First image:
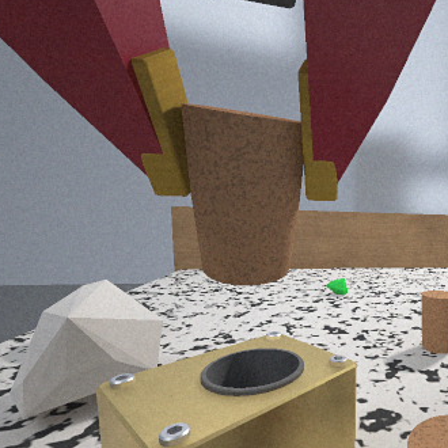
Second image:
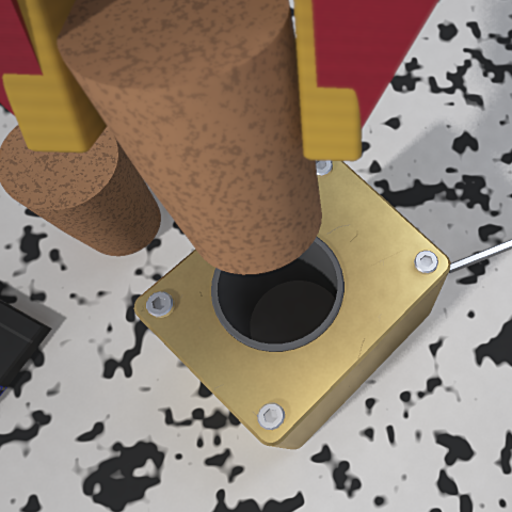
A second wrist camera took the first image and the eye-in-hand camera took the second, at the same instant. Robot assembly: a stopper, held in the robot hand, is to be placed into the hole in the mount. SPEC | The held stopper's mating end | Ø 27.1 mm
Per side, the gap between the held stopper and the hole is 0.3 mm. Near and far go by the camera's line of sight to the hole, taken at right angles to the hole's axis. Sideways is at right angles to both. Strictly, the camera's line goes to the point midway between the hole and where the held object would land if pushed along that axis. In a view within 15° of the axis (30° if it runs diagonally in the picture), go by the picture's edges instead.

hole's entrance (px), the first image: (254, 366)
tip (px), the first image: (247, 266)
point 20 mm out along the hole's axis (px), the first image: (253, 304)
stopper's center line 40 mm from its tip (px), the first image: (248, 120)
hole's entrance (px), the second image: (278, 286)
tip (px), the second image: (257, 221)
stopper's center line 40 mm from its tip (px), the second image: (179, 25)
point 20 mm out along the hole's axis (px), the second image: (264, 258)
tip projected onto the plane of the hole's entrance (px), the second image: (281, 273)
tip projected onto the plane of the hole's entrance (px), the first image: (250, 370)
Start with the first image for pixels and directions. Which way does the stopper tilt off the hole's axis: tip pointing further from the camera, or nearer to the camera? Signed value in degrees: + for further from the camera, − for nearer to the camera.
17
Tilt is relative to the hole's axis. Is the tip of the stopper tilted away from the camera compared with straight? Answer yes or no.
yes
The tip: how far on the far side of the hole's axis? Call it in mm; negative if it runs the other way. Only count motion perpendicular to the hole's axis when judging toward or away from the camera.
-2.9
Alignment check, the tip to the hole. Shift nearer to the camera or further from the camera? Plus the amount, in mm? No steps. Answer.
further, 2.9 mm
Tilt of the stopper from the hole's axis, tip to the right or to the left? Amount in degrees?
left, 2°
